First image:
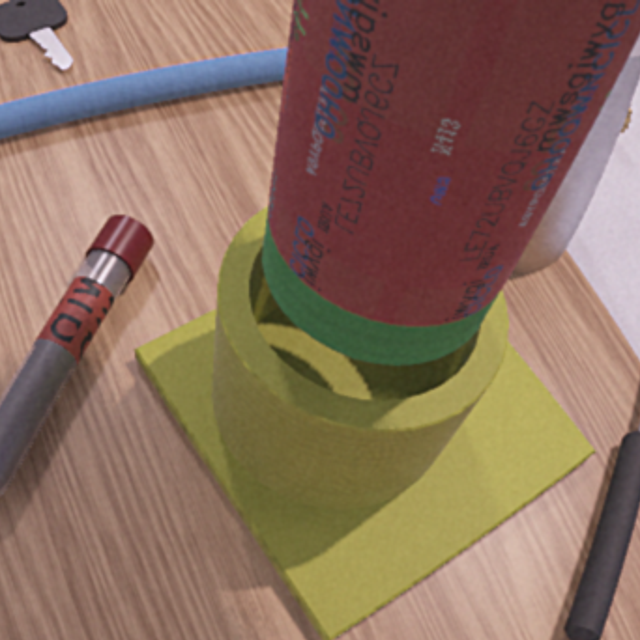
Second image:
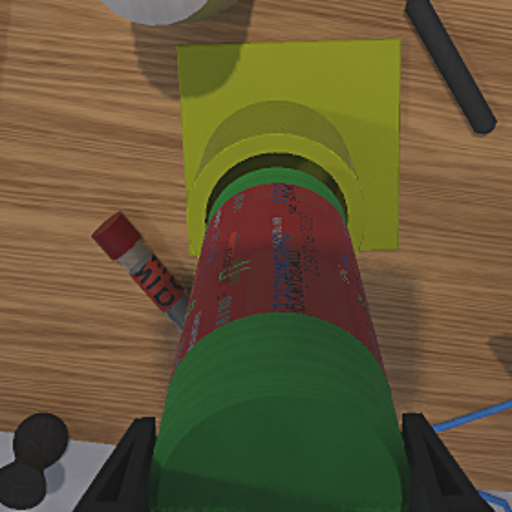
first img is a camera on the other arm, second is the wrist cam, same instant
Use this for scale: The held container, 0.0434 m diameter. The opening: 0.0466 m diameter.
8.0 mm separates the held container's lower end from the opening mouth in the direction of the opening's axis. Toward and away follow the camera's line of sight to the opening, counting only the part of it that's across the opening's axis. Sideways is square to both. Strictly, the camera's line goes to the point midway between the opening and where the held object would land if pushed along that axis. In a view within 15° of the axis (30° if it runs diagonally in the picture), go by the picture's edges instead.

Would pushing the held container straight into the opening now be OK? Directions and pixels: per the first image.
Yes. It's lined up and straight, so slide it straight in.
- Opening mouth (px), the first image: (367, 294)
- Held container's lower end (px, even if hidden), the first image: (377, 270)
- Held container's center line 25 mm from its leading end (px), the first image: (408, 178)
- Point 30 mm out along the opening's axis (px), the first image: (402, 191)
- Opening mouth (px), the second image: (276, 220)
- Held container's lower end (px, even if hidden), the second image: (276, 230)
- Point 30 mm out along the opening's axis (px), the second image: (277, 268)
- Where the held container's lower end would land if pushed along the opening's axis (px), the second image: (276, 219)
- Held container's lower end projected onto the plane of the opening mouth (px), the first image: (369, 294)
